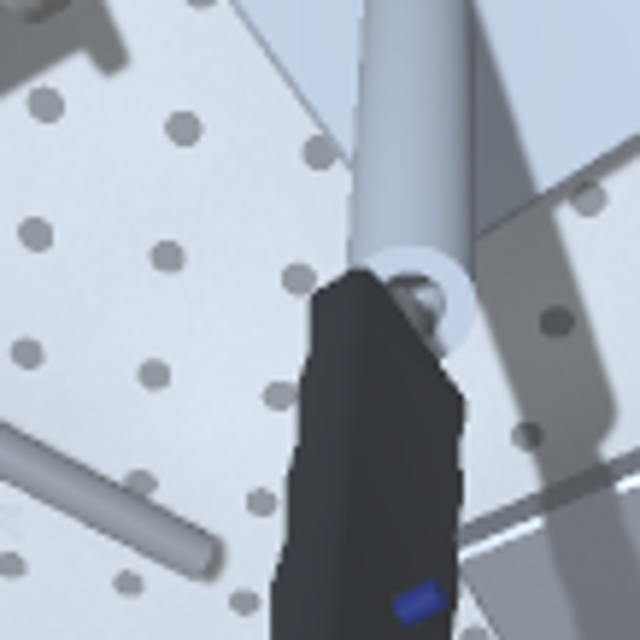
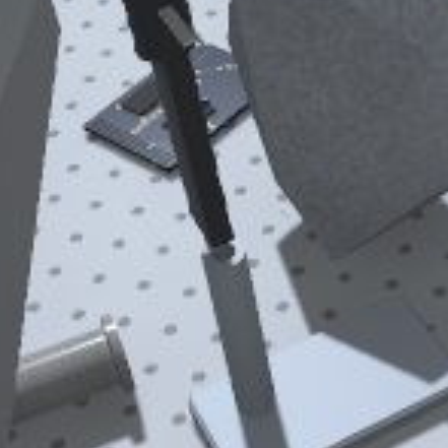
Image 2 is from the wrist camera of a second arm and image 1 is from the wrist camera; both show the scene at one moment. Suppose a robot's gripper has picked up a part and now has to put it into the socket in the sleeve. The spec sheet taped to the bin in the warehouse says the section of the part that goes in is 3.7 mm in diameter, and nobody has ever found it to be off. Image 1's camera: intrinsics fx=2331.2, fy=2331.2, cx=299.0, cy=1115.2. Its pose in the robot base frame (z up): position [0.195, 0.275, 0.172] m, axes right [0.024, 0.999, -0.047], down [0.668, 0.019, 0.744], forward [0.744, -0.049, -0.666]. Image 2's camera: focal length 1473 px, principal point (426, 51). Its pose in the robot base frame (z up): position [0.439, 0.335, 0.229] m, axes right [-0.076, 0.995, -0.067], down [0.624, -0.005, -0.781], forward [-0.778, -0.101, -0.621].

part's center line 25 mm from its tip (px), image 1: (371, 570)
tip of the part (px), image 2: (216, 243)
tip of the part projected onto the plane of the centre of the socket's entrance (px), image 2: (218, 250)
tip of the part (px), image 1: (392, 315)
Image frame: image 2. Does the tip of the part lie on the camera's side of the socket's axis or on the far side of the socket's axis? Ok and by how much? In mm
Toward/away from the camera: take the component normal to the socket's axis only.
far side, 1 mm
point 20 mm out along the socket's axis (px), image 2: (204, 167)
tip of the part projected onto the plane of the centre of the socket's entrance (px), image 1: (393, 300)
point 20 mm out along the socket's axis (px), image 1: (403, 503)
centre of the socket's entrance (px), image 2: (223, 252)
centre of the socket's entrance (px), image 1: (409, 307)
